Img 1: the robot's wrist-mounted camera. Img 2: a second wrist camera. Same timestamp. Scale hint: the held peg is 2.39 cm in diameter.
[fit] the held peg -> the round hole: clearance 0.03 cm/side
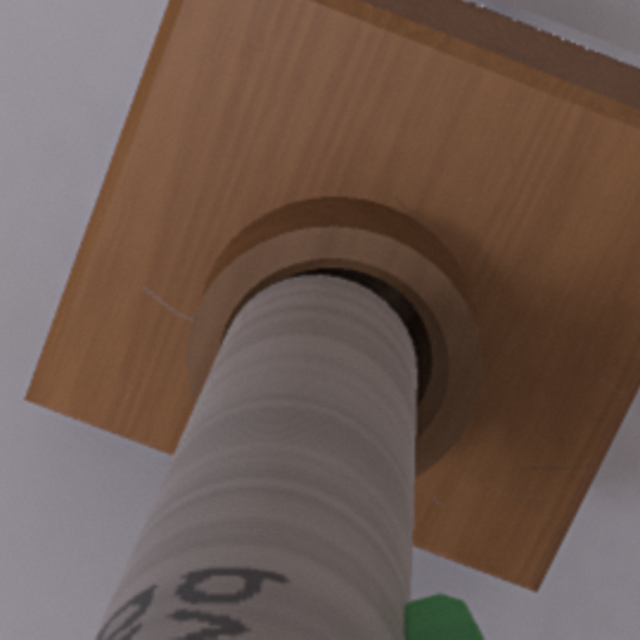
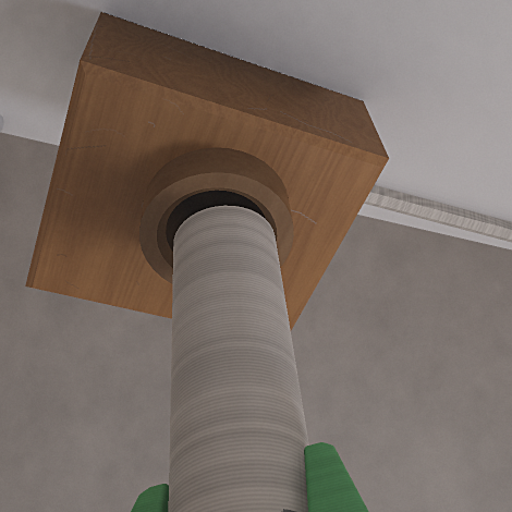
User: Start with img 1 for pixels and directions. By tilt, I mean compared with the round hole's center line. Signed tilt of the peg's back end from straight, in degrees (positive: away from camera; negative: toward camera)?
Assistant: -5°
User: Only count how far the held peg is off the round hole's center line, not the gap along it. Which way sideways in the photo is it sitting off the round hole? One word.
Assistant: left
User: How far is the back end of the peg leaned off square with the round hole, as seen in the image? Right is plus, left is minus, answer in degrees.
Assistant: -2°
